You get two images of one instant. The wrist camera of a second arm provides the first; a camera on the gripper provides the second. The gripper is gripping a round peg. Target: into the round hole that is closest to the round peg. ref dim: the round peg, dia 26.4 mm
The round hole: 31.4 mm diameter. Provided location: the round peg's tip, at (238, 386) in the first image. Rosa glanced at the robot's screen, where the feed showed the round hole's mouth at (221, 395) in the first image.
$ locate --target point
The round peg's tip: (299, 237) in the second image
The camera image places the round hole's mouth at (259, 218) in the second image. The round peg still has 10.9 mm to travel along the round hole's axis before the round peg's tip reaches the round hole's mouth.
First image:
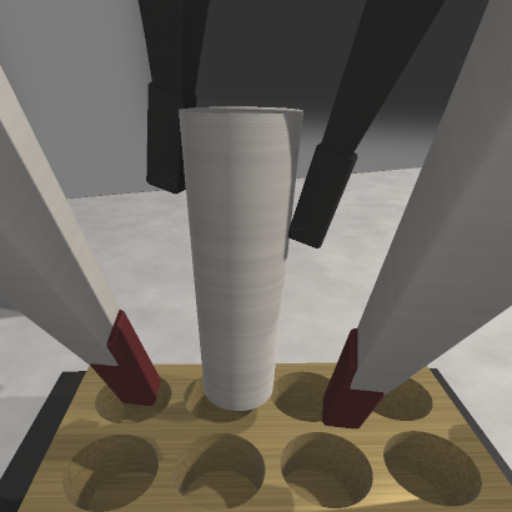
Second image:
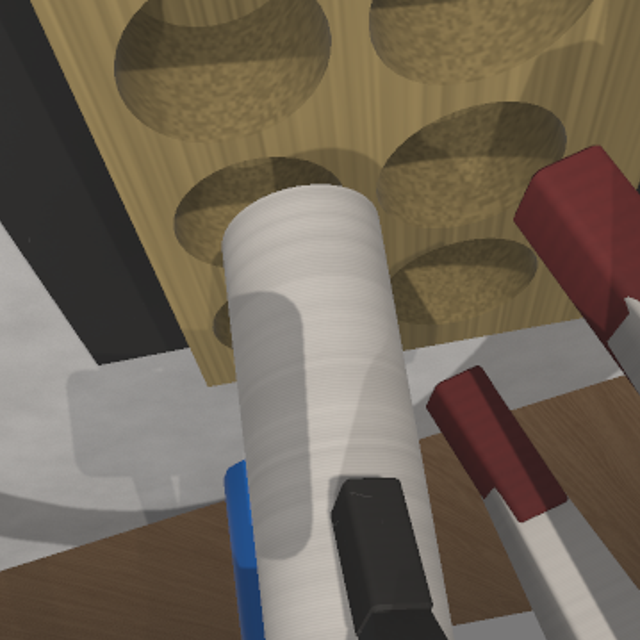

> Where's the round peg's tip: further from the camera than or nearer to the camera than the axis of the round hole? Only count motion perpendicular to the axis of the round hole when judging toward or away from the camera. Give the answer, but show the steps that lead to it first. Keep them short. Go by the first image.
The first image: tip at (238, 386), round hole at (221, 395)
The second image: tip at (299, 237), round hole at (259, 218)
Let g be the gap along the axis, d the offset away from the first image's camera, and s the offset to the right in the first image
s ≈ 7.0 mm
In the first image it looks 3.2 mm out along the axis: 0.74 g + 0.67 d - 0.02 s = 3.2
In the second image it looks 6.3 mm across the axis (right is positive): -1.0 d - 0.08 s = 6.3
Solving: g = 10.7 mm, d = -6.9 mm
=> nearer
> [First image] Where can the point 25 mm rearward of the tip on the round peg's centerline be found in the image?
(238, 328)
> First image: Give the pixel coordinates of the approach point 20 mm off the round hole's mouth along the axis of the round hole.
(219, 356)
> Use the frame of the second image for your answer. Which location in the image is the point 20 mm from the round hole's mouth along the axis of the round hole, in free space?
(271, 313)
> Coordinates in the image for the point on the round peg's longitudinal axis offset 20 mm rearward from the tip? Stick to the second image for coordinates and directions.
(314, 341)
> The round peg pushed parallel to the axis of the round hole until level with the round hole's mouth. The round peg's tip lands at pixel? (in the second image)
(292, 184)
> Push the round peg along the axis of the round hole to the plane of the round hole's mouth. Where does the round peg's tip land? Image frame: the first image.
(238, 406)
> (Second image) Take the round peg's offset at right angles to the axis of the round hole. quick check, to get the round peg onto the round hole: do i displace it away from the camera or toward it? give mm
away from the camera, 7.3 mm
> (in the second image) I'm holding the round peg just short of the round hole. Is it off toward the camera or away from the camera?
It's off toward the camera.
